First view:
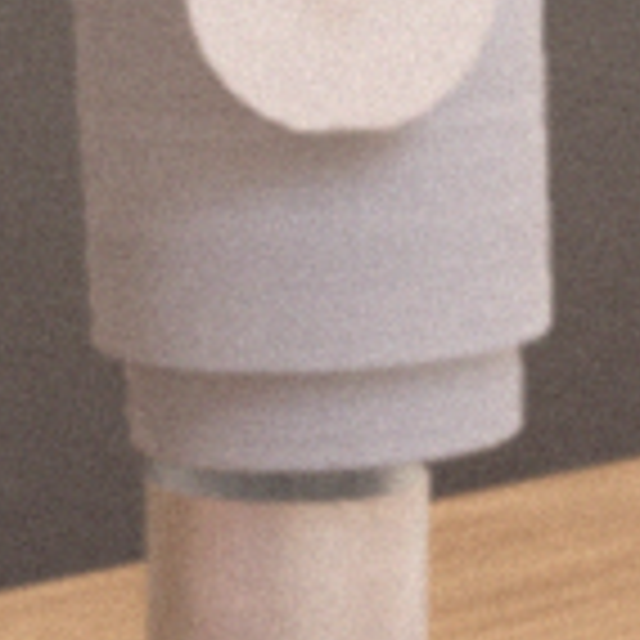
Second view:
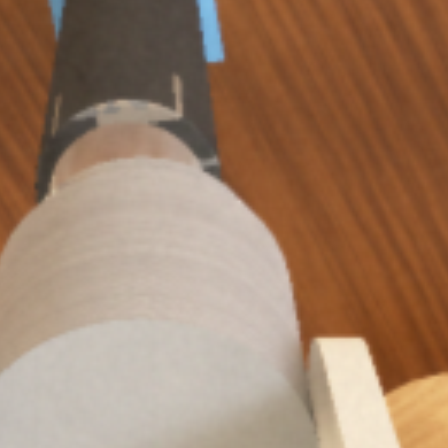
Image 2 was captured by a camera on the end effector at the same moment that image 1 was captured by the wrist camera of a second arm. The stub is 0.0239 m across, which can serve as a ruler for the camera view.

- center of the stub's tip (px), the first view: (287, 449)
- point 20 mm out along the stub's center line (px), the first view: (289, 216)
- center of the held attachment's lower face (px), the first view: (326, 431)
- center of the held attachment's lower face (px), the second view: (141, 266)
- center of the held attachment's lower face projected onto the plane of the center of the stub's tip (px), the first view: (326, 454)

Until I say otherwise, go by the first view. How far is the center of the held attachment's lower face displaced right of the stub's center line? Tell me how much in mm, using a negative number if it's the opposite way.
3
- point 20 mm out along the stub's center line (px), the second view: (125, 360)

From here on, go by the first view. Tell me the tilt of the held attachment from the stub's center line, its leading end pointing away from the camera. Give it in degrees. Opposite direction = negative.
0.0
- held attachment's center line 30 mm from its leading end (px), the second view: (141, 405)

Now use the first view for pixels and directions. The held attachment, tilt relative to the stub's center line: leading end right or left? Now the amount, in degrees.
right, 3.1°

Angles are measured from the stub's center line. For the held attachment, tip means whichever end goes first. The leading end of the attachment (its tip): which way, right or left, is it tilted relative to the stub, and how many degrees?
Right, 3.1°
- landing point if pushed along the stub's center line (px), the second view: (141, 259)
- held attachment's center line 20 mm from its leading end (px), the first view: (315, 195)

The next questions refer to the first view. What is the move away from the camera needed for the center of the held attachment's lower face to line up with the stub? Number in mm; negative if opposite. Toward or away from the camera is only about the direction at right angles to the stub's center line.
2
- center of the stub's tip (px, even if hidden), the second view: (127, 279)
